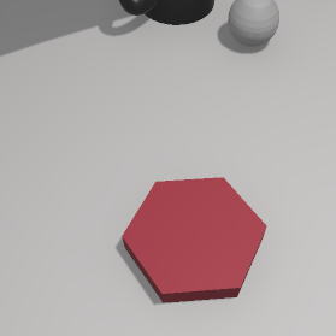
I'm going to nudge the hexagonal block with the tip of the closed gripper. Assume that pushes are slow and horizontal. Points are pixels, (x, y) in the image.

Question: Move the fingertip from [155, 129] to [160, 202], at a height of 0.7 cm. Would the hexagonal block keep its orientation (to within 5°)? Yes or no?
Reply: No
